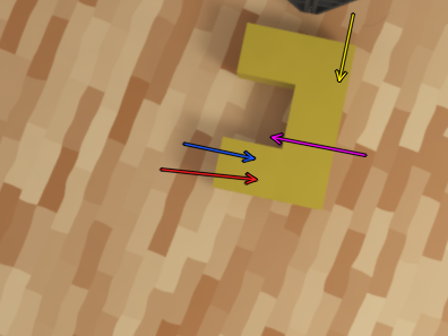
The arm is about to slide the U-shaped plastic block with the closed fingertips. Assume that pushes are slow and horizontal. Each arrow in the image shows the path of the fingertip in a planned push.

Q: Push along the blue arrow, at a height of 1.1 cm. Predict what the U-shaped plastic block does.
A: It slides, and turns counterclockwise by about 15° (seen from above).
